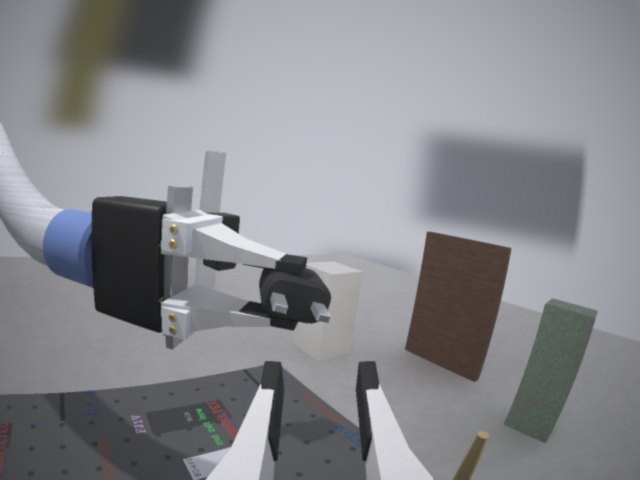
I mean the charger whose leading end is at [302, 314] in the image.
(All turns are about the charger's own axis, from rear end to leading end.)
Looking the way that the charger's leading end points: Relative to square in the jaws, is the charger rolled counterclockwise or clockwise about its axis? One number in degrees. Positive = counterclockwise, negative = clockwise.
11
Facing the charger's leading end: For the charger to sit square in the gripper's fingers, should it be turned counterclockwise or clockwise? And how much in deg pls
11° counterclockwise
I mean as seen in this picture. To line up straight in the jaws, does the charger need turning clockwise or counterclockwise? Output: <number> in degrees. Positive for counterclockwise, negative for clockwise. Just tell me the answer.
11
